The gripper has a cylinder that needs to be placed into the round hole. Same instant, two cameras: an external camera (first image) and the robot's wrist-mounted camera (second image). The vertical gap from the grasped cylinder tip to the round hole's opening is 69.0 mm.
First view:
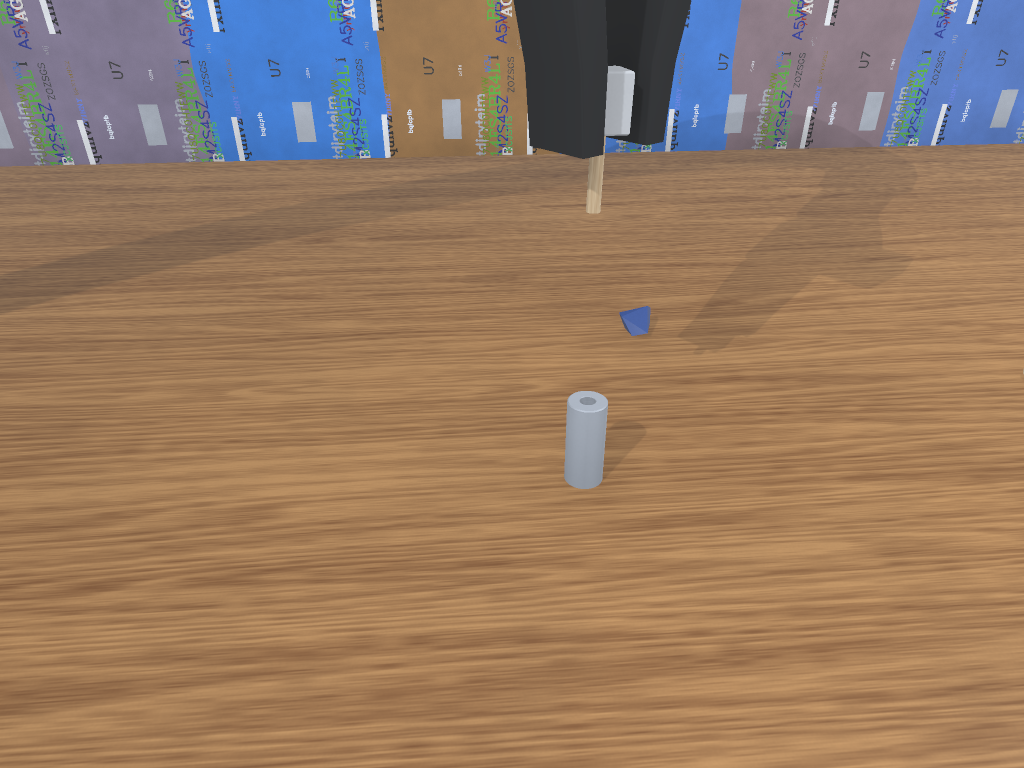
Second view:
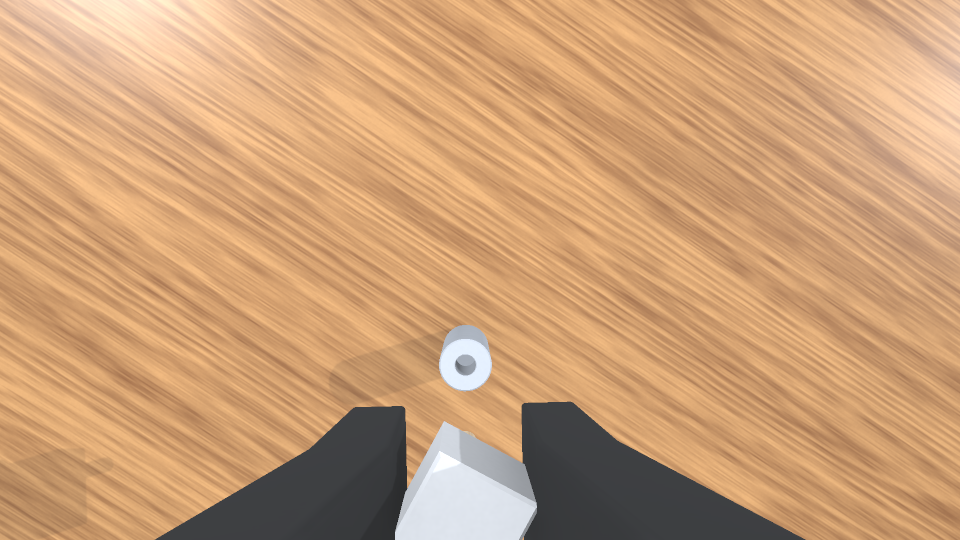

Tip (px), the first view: (593,211)
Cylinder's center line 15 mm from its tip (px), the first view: (596,162)
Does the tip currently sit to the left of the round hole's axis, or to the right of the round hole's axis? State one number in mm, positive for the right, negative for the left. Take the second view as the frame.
0.2
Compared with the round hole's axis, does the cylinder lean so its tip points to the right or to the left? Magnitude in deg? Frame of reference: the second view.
0°
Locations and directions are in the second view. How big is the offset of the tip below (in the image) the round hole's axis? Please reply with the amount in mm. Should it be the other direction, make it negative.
2.4
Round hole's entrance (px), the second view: (465,365)
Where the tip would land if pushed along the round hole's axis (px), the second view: (466,373)
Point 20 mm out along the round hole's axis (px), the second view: (465,378)
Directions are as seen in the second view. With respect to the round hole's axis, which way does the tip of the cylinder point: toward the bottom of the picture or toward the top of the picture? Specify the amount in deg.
Down, 1°
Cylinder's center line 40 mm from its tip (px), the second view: (462,526)
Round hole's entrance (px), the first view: (587,400)
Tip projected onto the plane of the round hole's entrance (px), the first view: (582,398)
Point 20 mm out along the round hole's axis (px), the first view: (590,352)
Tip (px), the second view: (464,443)
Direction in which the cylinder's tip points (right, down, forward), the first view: [-0.01, 0.86, 0.52]
